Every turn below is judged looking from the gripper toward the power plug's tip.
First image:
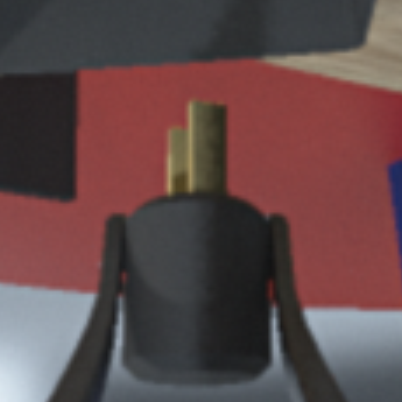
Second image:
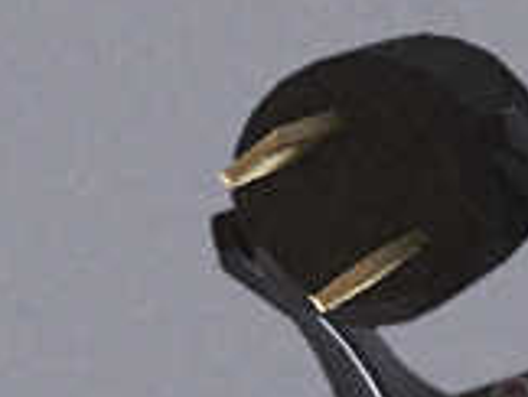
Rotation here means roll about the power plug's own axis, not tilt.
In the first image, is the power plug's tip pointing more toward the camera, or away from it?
away
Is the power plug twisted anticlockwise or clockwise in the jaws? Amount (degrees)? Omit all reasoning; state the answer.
clockwise, 17 degrees
